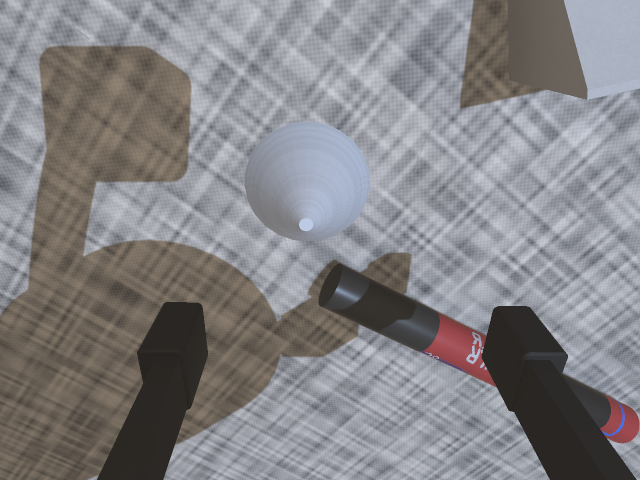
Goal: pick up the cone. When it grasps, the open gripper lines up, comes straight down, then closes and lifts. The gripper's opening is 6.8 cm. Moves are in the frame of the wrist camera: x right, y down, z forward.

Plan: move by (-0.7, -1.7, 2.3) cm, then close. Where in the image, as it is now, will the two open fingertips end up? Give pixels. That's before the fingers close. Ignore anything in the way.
(203, 256) and (434, 259)

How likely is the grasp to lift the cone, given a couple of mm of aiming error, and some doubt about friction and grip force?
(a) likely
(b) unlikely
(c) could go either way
b
